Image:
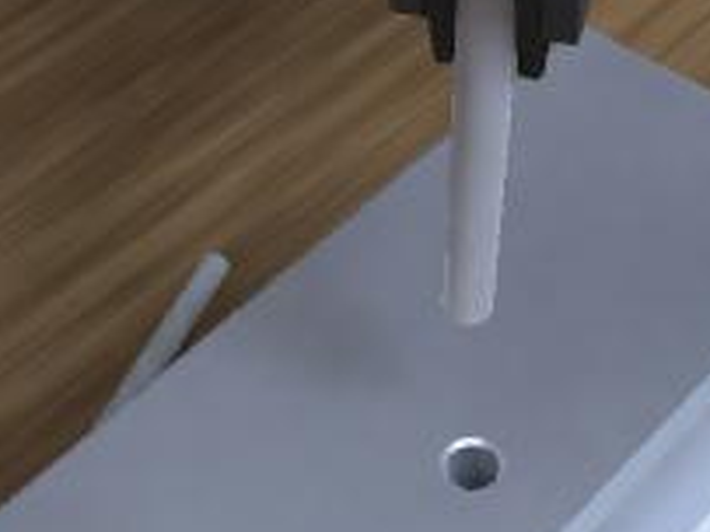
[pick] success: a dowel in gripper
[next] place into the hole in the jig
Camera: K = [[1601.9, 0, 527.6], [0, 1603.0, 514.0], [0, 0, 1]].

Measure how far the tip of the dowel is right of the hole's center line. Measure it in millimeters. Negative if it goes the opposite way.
0.2
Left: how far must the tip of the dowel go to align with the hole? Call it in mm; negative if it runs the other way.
0.2
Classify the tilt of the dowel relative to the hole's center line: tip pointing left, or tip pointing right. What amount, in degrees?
left, 4 degrees
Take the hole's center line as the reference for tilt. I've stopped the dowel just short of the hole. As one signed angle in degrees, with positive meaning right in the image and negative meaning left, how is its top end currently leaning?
4°
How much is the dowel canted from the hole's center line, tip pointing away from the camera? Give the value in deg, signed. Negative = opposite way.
6
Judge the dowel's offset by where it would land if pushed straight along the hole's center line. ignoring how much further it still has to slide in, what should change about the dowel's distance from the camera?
make it closer
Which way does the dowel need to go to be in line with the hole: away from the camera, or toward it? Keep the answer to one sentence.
It needs to go toward the camera.
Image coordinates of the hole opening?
x=472, y=464
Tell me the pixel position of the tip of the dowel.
x=467, y=304
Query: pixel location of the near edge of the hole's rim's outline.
x=473, y=486
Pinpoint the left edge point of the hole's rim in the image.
x=444, y=465
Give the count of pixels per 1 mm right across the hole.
11.2
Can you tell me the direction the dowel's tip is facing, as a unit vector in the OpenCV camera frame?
[-0.07, 0.48, 0.87]
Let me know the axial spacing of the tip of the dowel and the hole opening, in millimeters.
18.9 mm
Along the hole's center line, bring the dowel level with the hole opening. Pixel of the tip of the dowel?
x=473, y=445
